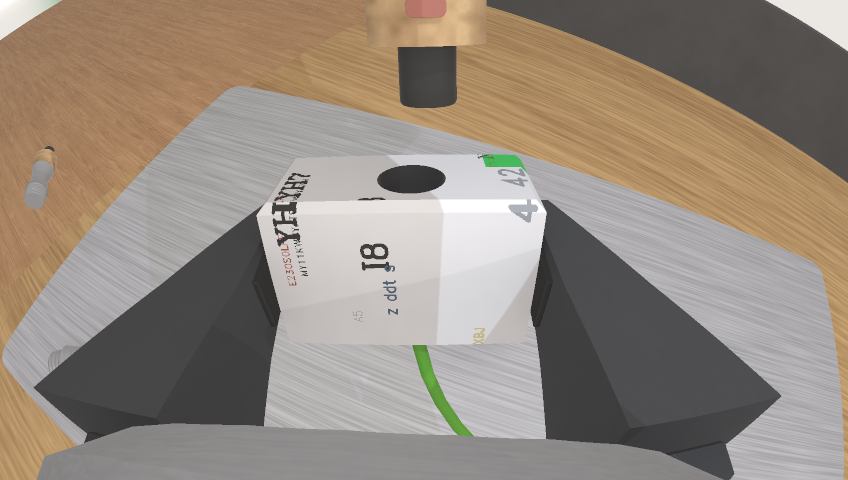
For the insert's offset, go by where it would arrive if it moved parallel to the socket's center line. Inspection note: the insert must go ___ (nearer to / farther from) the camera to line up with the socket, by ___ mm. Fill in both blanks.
Nearer to, 10.2 mm
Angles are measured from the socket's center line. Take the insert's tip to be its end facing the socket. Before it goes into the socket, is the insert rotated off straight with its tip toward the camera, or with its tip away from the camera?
It's rotated with its tip toward the camera.
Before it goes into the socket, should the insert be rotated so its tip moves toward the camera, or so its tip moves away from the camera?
It should be rotated so its tip moves away from the camera.
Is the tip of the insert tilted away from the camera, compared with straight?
No
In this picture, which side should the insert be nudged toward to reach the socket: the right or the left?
It should be nudged toward the left.
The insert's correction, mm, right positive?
-3.4 mm
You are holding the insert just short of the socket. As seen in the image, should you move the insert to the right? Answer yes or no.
No
